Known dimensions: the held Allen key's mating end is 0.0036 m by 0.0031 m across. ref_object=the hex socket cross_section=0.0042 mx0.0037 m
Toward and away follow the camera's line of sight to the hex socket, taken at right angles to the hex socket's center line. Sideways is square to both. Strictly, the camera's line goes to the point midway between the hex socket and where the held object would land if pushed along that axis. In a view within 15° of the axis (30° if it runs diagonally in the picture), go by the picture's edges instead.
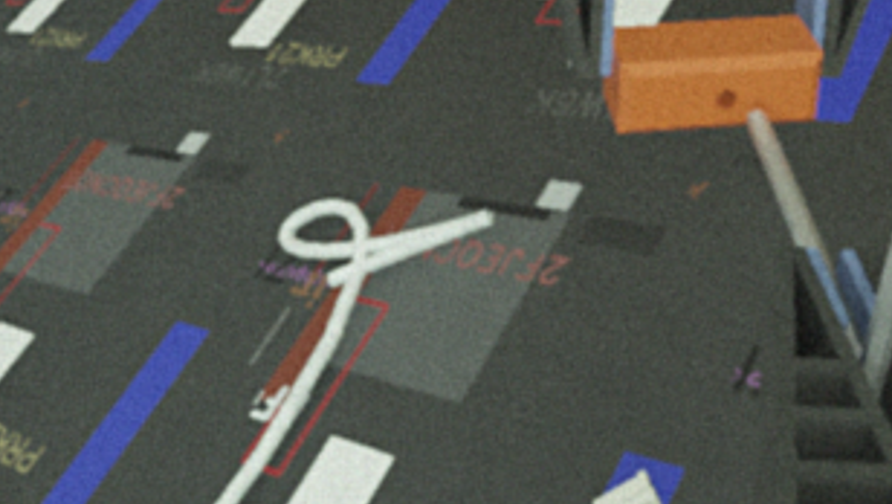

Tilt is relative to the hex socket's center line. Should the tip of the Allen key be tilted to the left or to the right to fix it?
The tip should be tilted to the left.

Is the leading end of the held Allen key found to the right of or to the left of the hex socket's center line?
Right

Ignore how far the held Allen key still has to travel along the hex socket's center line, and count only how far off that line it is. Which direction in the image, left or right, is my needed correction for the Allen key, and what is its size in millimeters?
Left, 3.0 mm

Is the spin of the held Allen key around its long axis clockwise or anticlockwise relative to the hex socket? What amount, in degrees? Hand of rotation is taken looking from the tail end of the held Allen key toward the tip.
Unclear from this view: somewhere between 13° clockwise and 26° anticlockwise. I'd look again from closer, or from another side.
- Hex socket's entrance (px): (726, 99)
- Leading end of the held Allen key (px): (756, 118)
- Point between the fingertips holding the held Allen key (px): (821, 278)
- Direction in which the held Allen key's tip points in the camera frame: [-0.02, -0.46, 0.89]
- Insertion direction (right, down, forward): [-0.08, -0.44, 0.89]
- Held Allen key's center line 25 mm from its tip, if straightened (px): (801, 199)
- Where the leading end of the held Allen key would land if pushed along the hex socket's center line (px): (744, 98)
